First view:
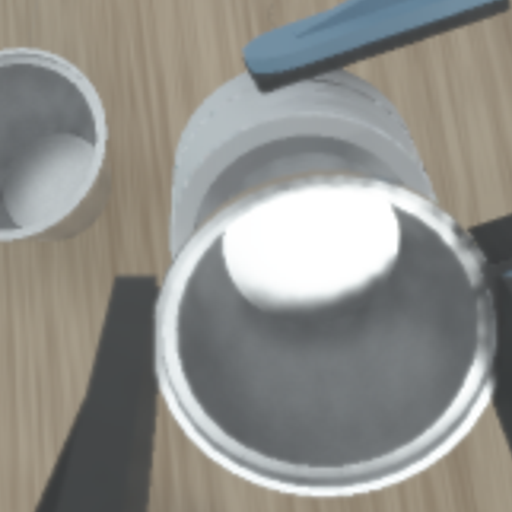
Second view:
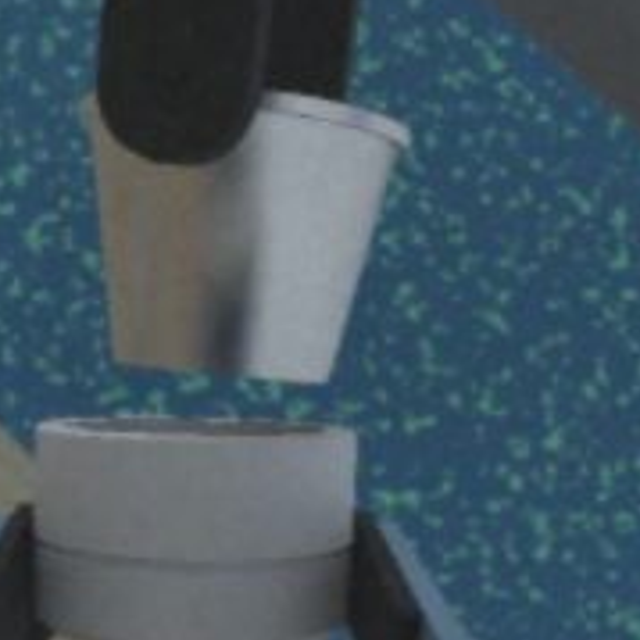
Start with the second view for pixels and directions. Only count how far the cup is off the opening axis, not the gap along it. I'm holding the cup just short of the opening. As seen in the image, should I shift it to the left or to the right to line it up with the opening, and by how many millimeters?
To the left, 3 mm
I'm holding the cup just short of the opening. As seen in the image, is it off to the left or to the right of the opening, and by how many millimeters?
To the right, 3 mm
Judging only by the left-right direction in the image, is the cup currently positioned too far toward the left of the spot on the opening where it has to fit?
No
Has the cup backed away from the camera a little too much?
No
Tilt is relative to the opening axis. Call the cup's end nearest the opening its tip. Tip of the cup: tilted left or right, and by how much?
Left by 4°
